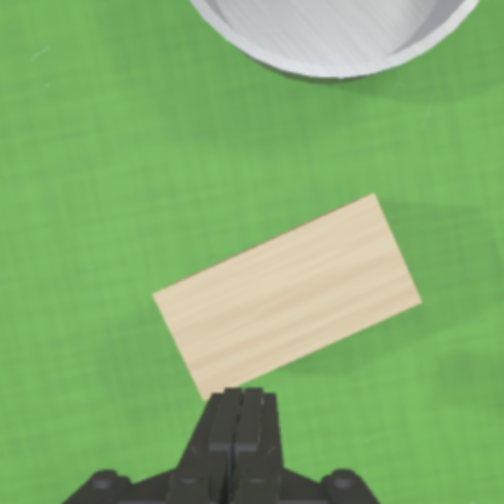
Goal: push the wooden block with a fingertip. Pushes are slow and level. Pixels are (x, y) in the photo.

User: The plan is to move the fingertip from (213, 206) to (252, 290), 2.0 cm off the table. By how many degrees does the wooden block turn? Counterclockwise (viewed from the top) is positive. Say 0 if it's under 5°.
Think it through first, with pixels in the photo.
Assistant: In the photo, it goes mostly down.
The center of mass is at (287, 289).
The push's line passes left of the center of mass.
Pushing down, left of the center of mass, turns it counterclockwise.
Answer: 28
